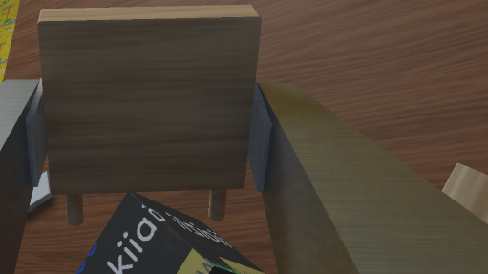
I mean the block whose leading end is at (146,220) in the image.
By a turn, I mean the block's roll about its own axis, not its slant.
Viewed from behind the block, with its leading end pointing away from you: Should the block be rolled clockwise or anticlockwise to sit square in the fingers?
clockwise
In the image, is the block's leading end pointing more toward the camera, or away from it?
away
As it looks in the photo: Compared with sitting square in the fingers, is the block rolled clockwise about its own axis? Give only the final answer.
no
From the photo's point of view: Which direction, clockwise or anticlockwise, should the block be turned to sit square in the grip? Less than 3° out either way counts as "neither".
clockwise
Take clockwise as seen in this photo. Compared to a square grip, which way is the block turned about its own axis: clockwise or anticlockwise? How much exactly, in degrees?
anticlockwise, 5°
